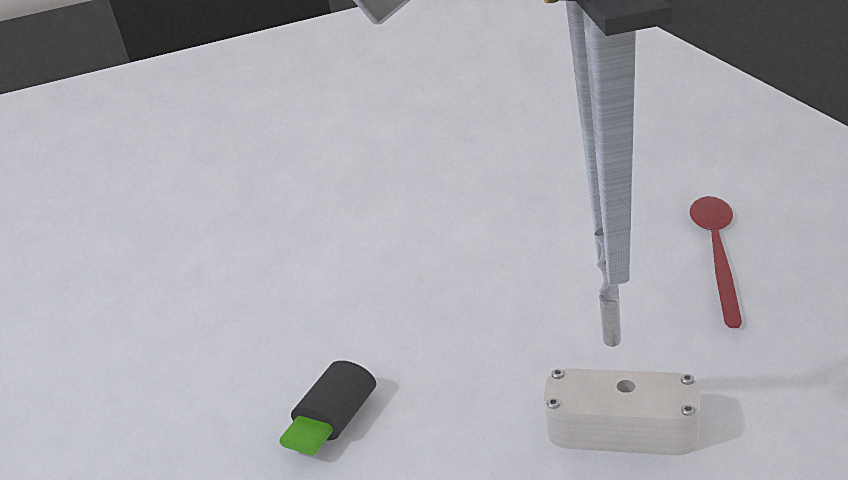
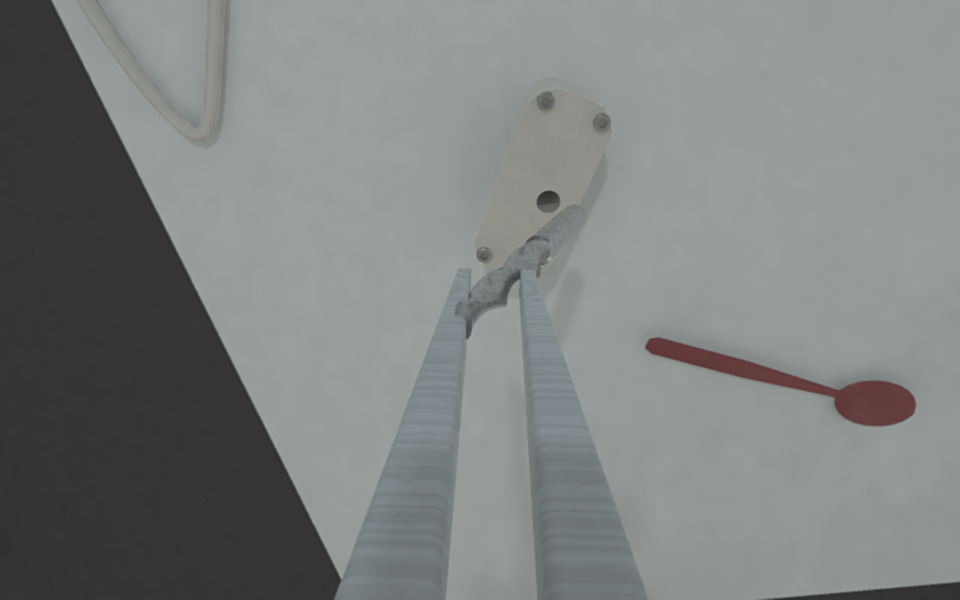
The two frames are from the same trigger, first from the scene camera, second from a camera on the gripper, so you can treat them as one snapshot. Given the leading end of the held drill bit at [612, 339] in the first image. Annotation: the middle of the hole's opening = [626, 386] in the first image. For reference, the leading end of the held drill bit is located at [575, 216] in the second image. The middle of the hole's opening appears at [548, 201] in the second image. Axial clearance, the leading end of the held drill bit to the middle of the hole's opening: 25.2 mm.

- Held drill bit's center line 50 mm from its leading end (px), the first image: [608, 285]
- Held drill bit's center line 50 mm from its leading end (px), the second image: [528, 260]
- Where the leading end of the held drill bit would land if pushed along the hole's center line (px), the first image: [613, 378]
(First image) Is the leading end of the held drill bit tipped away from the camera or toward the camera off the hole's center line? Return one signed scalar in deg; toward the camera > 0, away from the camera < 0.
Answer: -21.9
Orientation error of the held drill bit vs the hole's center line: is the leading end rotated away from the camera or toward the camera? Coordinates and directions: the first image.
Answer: Away
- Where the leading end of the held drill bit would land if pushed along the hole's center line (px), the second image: [568, 191]
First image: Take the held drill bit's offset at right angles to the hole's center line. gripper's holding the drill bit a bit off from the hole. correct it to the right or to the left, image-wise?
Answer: to the right
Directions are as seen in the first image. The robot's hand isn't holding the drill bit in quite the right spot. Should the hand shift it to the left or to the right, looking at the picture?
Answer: It should shift it to the right.
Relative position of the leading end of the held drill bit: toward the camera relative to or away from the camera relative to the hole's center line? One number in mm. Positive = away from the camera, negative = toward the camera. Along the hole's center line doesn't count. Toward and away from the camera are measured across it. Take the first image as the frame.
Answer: +5.9
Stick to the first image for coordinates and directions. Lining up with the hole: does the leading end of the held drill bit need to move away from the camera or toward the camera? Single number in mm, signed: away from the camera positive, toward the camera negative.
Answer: -5.9
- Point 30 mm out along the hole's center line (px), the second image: [554, 233]
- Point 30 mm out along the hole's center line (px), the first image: [624, 339]
